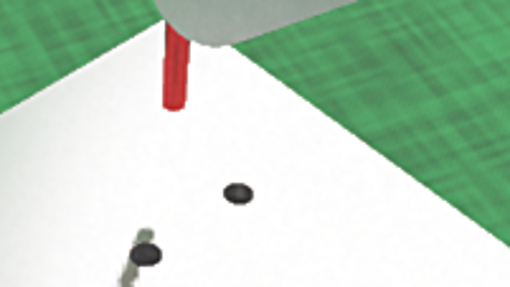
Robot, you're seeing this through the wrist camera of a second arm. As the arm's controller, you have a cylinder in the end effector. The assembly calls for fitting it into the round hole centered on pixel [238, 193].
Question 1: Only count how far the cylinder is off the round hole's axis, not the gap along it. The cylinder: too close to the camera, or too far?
Too far
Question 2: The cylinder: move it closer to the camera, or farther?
Closer
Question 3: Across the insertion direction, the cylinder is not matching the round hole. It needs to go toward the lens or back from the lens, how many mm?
Toward the lens, 2.2 mm.
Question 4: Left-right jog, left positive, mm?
-11.7 mm
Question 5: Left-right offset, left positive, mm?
11.7 mm
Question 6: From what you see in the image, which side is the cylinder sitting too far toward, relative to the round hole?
The left
